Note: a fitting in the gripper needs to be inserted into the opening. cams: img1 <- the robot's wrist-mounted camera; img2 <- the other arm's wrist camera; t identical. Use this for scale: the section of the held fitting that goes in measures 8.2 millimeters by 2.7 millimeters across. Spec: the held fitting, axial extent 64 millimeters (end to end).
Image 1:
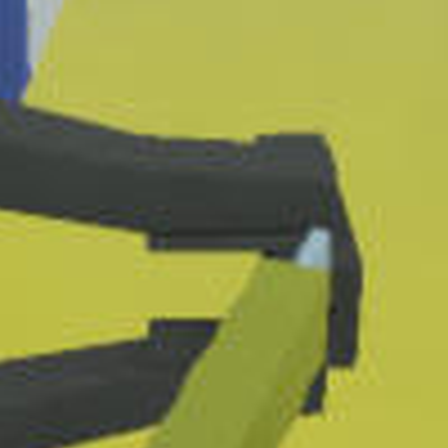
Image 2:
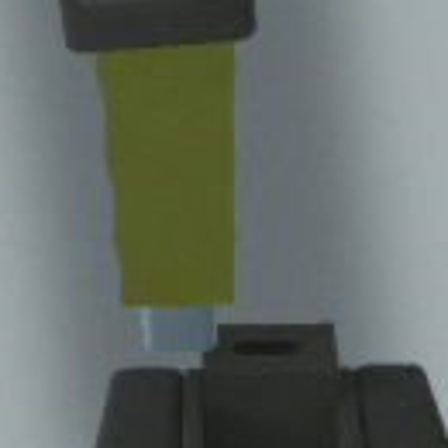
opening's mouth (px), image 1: [320, 320]
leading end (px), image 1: [319, 257]
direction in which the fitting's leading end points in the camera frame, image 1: [0.37, -0.36, 0.86]
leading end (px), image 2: [181, 342]
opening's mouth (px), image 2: [269, 347]
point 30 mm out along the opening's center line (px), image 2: [270, 109]
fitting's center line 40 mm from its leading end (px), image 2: [169, 93]
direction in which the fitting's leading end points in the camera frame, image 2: [0.00, 0.61, 0.79]
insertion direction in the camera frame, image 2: [0.01, 0.85, 0.52]
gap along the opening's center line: 2 mm
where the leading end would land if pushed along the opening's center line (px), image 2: [181, 353]
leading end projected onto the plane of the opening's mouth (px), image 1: [317, 251]
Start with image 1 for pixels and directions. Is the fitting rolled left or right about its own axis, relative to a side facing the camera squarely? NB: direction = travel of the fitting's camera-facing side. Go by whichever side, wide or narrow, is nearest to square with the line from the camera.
left
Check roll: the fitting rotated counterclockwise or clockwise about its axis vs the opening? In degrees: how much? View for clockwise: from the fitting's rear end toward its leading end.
0°
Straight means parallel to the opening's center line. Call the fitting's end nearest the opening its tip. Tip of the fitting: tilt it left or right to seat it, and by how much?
Left by 21°
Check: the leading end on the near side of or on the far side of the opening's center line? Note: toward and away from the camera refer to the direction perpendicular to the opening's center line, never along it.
near side
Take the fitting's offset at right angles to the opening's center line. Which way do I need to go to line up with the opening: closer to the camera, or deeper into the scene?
Deeper into the scene.
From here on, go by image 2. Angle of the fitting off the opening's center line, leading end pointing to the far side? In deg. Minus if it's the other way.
21
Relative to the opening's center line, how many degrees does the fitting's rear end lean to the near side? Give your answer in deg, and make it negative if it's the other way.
21
